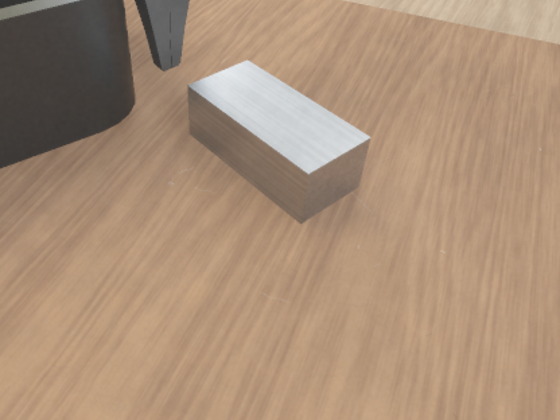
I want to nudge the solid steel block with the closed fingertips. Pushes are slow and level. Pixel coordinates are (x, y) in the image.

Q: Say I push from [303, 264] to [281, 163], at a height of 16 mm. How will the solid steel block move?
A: It slides, and turns counterclockwise by about 10° (seen from above).
